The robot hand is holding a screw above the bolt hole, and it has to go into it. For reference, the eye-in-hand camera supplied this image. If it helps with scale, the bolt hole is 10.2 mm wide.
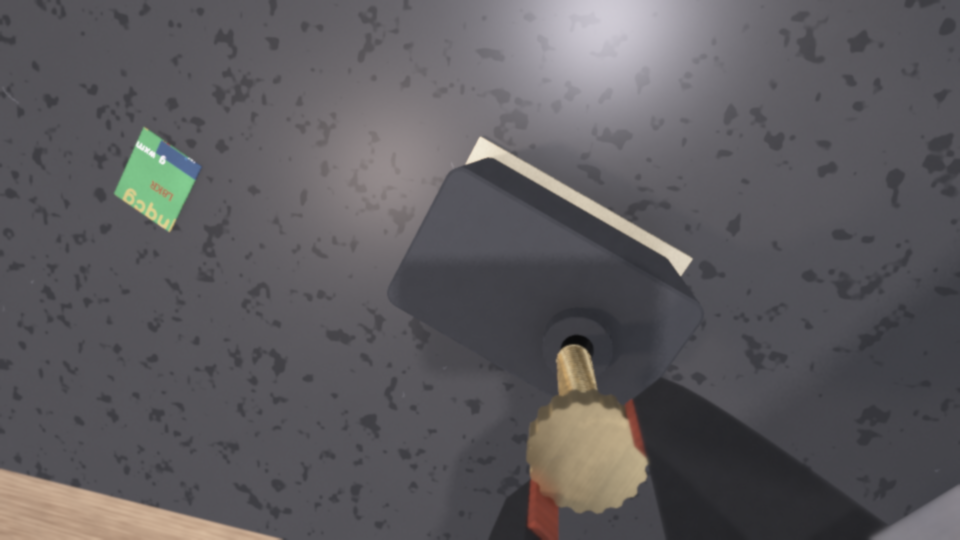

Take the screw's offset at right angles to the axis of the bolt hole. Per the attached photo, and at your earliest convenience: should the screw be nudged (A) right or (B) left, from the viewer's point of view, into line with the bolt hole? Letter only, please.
A
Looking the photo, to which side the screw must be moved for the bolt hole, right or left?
Right
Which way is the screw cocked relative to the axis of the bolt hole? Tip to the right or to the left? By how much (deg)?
3° left
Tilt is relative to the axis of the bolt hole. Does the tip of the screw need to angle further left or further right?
Further right
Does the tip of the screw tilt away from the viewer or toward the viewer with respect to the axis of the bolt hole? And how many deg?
3° away
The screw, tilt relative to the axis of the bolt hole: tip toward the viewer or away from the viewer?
Away
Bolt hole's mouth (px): [577, 350]
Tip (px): [573, 360]
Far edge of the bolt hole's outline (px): [577, 365]
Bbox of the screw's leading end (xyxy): [557, 344, 590, 375]
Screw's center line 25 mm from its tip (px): [578, 395]
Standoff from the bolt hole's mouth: 7.7 mm
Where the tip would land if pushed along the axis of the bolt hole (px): [573, 350]
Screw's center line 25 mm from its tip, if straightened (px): [573, 399]
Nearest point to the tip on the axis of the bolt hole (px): [577, 360]
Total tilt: 4°
